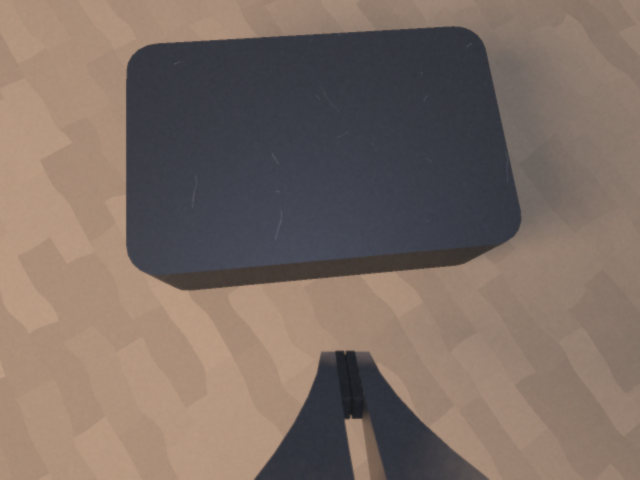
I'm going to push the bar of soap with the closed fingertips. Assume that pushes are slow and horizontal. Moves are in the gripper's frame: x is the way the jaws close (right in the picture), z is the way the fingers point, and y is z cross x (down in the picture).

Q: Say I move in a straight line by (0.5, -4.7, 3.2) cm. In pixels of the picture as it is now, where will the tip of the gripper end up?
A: (357, 130)

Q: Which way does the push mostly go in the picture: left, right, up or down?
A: up

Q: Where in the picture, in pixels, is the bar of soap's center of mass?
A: (317, 162)

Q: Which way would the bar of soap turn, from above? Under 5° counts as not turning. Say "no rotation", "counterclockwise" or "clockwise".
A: counterclockwise

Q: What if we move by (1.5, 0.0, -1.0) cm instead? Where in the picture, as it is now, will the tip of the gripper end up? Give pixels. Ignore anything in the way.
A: (421, 388)
